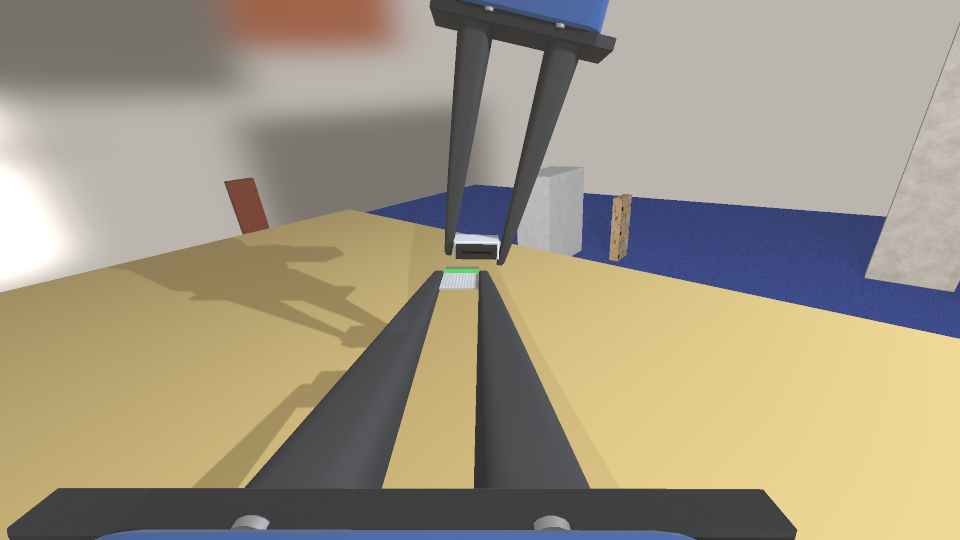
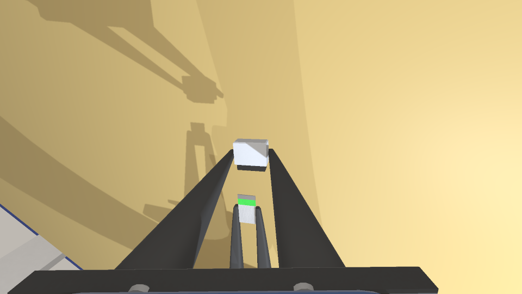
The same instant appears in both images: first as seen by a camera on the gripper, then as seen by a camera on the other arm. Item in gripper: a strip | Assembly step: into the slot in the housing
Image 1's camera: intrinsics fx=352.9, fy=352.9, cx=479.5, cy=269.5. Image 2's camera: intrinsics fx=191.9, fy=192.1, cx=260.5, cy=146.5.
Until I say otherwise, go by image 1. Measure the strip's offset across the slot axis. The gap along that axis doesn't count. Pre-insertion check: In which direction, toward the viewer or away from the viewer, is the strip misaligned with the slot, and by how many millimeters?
Away from the viewer, 1.0 mm

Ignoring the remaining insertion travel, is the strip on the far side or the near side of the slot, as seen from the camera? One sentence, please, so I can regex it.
It is on the far side.

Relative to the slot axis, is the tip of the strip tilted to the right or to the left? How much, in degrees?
0°
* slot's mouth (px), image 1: (476, 253)
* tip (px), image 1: (462, 267)
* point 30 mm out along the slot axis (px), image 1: (475, 269)
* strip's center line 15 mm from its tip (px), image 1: (460, 277)
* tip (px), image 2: (246, 195)
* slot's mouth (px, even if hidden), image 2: (252, 169)
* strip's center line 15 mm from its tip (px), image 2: (247, 209)
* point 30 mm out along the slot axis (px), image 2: (253, 200)
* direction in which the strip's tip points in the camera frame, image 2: [-0.02, -0.95, -0.32]
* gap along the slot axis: 25.3 mm
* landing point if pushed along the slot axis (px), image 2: (244, 168)
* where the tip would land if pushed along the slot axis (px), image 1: (464, 253)

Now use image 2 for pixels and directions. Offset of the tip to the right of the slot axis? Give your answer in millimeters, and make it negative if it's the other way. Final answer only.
-5.9
